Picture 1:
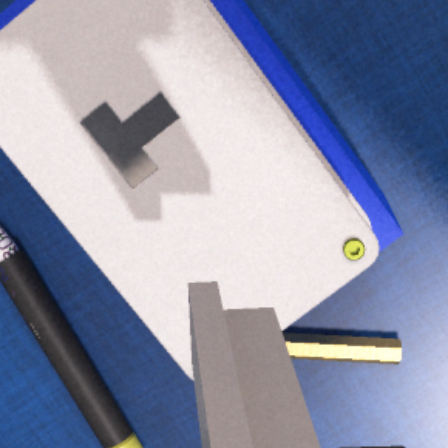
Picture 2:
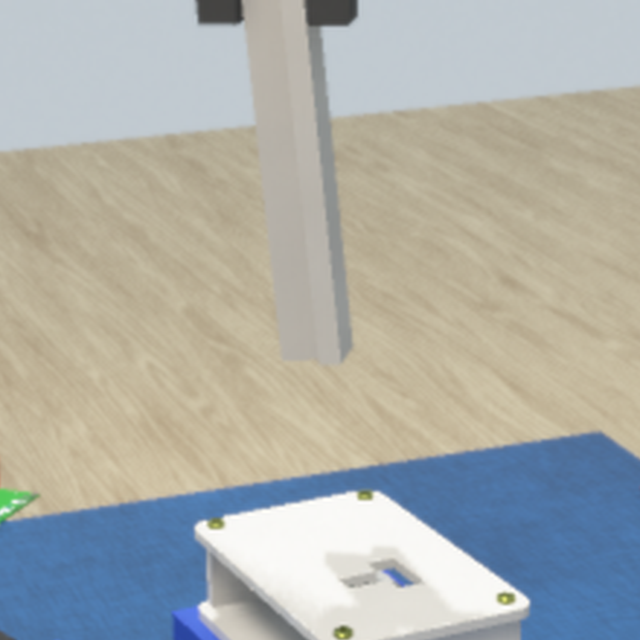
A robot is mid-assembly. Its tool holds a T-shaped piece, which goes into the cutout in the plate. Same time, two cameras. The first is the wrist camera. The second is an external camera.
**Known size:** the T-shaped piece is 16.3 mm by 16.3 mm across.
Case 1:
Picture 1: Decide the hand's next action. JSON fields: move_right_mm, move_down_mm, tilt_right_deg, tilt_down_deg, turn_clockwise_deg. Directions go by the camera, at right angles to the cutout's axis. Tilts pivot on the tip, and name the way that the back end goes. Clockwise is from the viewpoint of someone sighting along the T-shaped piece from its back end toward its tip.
{"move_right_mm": -20.9, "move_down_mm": -30.4, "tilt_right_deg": -5, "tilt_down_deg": -2, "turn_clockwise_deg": -36}
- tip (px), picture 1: [231, 321]
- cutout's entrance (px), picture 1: [137, 131]
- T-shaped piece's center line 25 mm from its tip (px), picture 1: [241, 363]
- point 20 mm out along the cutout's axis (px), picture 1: [129, 143]
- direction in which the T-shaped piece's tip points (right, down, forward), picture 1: [-0.10, -0.40, 0.91]
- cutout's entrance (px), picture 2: [376, 575]
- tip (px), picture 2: [315, 357]
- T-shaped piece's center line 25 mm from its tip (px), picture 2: [305, 259]
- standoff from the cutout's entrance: 45.7 mm
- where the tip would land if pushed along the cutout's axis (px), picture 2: [320, 525]
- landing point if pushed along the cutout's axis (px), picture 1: [235, 269]

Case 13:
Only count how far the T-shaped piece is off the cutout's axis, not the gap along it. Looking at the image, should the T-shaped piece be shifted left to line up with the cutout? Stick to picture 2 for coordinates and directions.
No

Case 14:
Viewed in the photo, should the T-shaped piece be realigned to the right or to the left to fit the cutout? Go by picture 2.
Right
